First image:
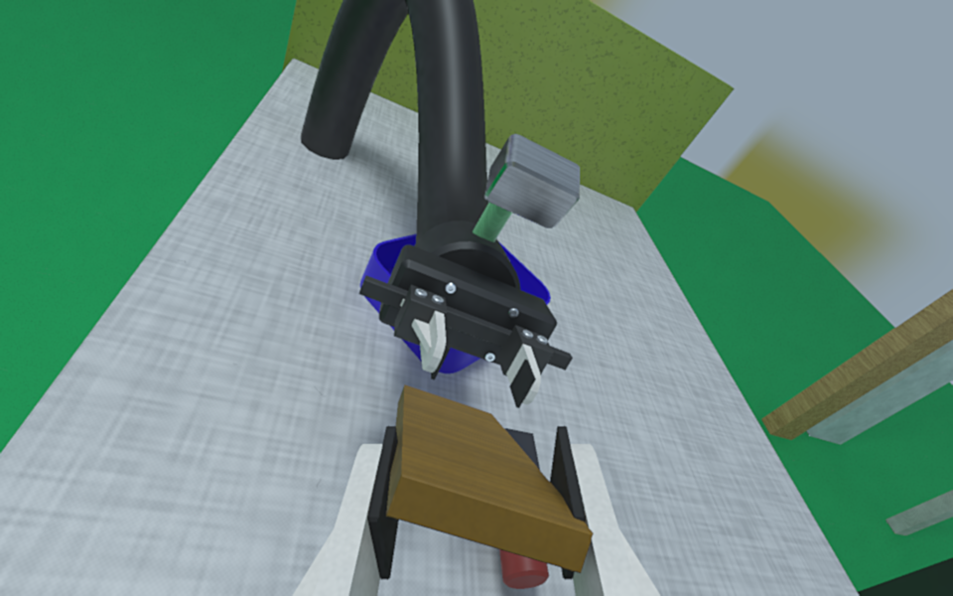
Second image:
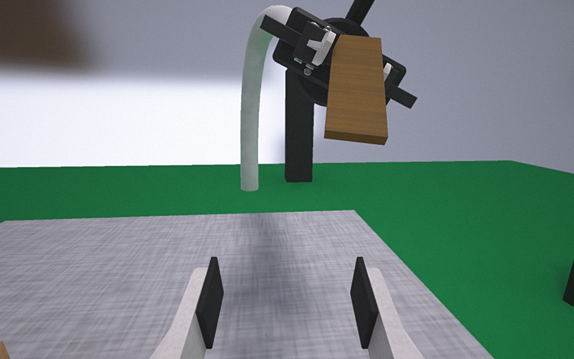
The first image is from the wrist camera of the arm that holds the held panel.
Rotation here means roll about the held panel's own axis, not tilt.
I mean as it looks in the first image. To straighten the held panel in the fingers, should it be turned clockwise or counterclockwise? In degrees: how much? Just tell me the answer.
20° counterclockwise
